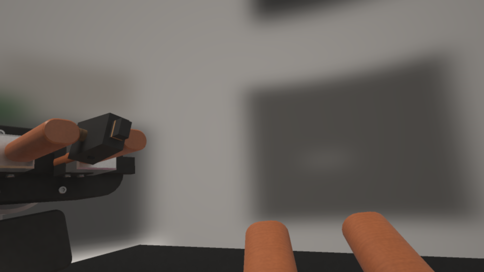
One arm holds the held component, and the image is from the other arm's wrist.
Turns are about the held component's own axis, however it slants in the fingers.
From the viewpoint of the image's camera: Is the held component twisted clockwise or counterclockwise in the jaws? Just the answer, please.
clockwise
